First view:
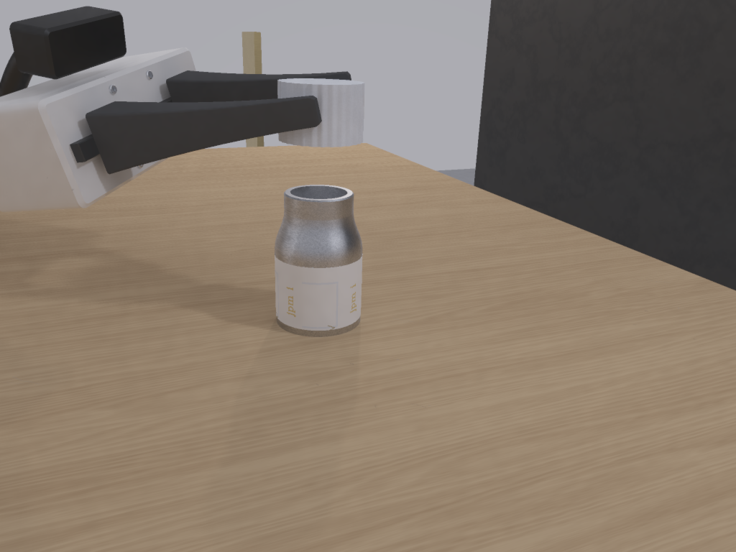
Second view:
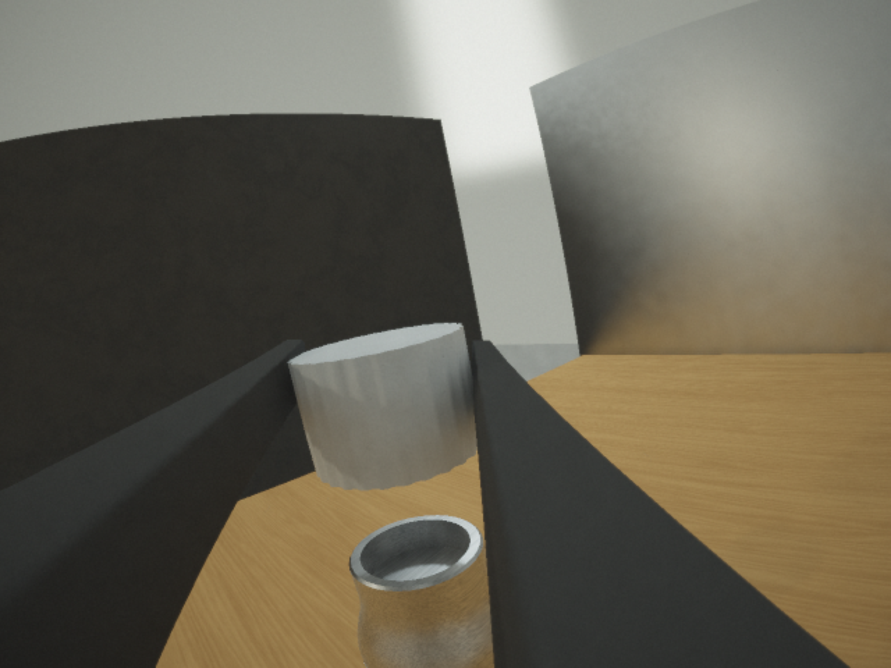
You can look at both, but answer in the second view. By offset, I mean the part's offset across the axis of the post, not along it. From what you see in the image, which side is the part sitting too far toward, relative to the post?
The right
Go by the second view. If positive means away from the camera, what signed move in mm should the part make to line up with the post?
-1.4 mm
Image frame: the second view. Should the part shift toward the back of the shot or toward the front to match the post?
Toward the front
